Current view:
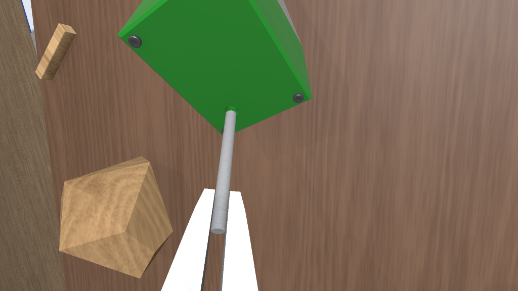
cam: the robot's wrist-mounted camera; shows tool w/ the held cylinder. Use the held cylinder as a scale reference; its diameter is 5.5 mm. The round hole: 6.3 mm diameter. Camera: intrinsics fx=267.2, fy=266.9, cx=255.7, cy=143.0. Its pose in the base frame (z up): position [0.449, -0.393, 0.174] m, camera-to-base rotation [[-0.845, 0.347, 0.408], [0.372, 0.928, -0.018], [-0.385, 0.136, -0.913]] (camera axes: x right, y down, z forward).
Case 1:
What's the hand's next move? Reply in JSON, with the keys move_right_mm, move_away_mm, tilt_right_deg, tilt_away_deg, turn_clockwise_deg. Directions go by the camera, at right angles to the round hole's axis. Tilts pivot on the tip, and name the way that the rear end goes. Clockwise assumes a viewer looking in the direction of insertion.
{"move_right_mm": 0.1, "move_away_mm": 0.4, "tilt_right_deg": 0, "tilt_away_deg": 0, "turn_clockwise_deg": 0}
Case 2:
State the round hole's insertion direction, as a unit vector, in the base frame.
[0.00, -0.70, -0.71]
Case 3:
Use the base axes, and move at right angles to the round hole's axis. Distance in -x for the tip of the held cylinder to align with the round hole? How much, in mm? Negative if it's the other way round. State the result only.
-0.2
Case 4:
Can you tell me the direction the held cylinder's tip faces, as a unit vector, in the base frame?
[0.00, -0.70, -0.71]
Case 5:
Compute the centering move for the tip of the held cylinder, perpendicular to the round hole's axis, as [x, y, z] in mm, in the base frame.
[0.2, 0.2, -0.2]
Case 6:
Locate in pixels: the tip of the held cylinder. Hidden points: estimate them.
[231, 113]
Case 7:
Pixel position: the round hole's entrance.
[231, 111]
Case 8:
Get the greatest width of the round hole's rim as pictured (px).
12
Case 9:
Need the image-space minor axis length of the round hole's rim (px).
9
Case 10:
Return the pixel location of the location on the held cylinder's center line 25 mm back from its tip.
[226, 151]
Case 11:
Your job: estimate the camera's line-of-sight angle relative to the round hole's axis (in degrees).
42
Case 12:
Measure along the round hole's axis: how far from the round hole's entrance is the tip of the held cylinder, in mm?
2.6 mm
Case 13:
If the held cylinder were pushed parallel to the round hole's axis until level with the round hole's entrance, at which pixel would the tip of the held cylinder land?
[231, 110]
